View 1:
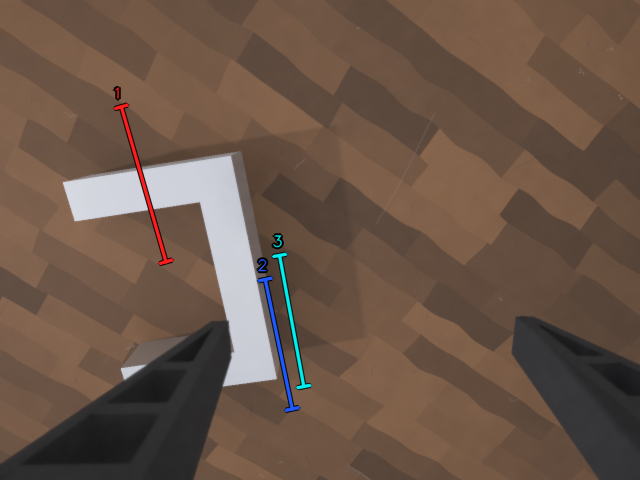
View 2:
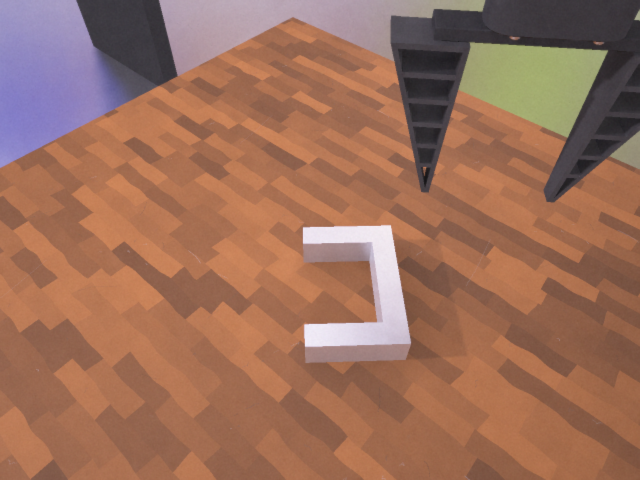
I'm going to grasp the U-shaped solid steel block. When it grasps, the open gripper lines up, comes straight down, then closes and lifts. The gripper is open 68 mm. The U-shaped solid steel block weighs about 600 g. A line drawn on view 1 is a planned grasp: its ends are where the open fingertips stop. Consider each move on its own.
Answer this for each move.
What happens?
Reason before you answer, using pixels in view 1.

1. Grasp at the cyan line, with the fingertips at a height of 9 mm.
Open fingertips: (279, 255) and (303, 386)
Way in: clear.
Between the pads: nothing. They close 4 mm to the side of it.
Answer: The fingers miss it, and close on air.

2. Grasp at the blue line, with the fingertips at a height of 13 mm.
Open fingertips: (265, 279) and (292, 408)
Way in: a finger hits the U-shaped solid steel block at (249, 280).
Answer: A finger hits the U-shaped solid steel block on the way in.
